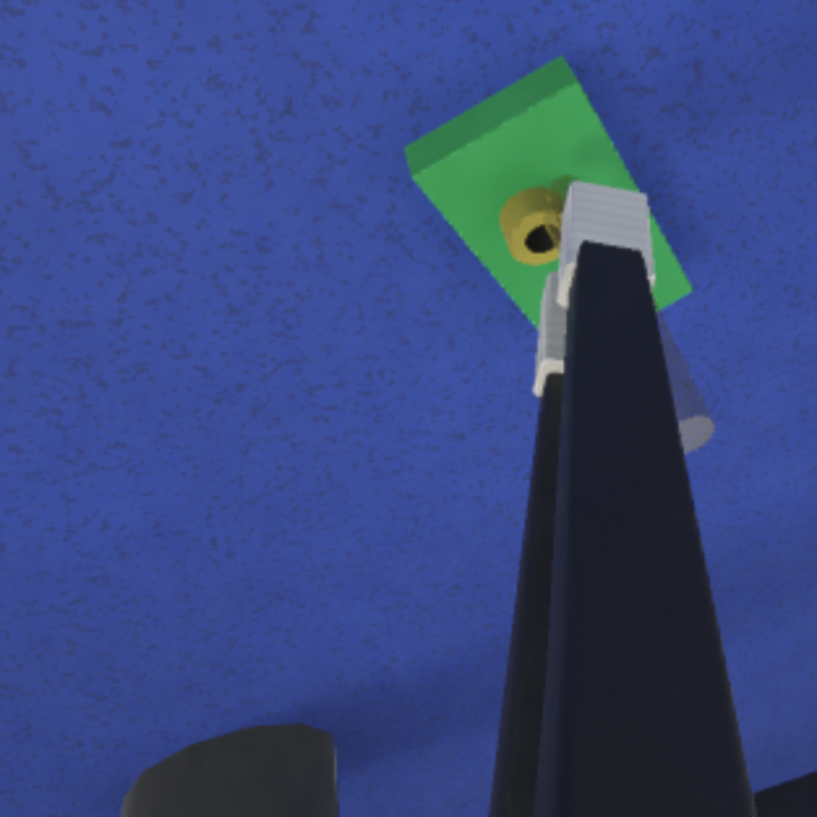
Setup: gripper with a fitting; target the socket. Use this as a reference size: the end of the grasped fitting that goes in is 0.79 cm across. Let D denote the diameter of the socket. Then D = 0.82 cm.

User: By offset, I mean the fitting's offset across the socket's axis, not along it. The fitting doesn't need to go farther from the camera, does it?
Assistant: Yes, it does.

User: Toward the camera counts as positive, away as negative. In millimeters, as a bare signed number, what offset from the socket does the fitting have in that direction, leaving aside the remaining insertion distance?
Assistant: 10.4

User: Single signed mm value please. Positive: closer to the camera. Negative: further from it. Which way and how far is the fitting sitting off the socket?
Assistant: 10.4

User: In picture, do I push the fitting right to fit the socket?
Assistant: No

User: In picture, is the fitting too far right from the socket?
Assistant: Yes

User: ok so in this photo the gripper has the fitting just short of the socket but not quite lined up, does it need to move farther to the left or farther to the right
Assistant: farther to the left
